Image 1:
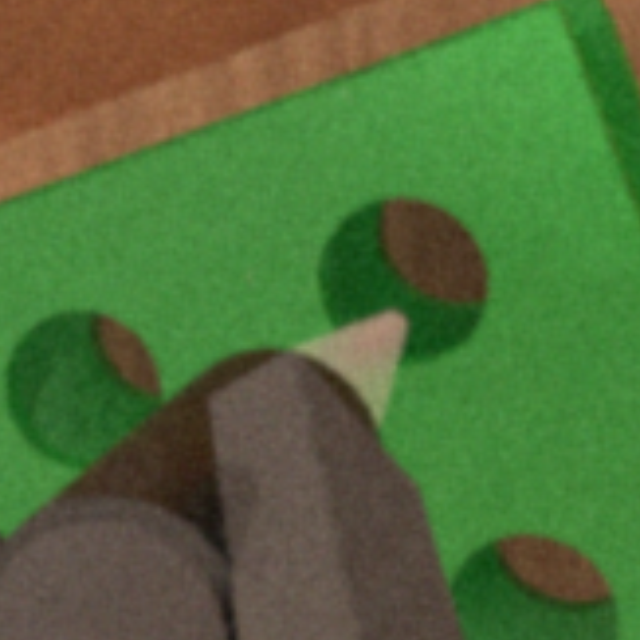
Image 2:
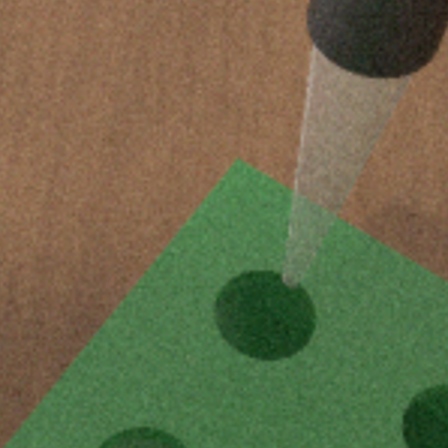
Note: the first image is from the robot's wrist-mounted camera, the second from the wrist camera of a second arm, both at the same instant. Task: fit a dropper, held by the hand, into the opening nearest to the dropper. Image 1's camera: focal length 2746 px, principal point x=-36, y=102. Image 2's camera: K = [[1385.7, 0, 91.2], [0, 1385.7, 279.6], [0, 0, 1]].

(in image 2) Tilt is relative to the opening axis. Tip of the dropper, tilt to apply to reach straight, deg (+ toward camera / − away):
-2°
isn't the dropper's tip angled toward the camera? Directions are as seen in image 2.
yes
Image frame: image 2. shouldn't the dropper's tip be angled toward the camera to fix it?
no
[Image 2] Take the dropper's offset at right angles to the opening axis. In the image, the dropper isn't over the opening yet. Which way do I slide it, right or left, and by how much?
Left, 1.9 mm
